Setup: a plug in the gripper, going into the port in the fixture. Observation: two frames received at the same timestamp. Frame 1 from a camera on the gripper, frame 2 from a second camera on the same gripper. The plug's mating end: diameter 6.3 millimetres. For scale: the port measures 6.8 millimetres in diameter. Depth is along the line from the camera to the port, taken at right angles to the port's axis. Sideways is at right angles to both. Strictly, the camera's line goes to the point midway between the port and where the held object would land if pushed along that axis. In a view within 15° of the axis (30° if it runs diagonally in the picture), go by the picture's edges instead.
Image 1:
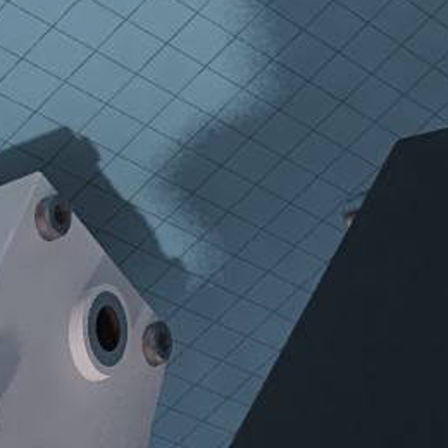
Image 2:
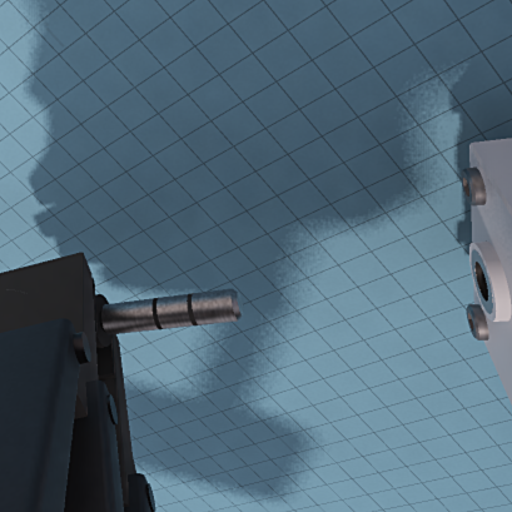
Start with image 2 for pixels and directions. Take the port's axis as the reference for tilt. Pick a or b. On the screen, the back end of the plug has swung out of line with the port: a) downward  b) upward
a
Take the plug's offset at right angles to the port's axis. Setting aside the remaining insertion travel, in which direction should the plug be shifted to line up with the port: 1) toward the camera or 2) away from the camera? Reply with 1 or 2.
1
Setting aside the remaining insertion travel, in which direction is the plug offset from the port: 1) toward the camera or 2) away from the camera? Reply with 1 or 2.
2
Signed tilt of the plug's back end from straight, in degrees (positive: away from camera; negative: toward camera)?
+5°
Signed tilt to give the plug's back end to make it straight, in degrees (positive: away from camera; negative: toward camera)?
-5°
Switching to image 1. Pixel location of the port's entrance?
(108, 328)
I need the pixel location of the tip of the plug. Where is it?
(349, 221)
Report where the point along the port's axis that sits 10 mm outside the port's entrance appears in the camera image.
(167, 303)
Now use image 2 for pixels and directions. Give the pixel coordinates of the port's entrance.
(481, 281)
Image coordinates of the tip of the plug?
(240, 304)
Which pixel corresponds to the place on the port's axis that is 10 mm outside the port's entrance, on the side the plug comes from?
(418, 284)
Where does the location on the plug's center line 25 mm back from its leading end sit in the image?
(124, 317)
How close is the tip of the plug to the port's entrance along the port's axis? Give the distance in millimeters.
42.0 mm
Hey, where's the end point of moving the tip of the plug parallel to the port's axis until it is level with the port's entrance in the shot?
(483, 293)
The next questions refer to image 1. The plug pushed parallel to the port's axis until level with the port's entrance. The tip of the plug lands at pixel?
(99, 324)
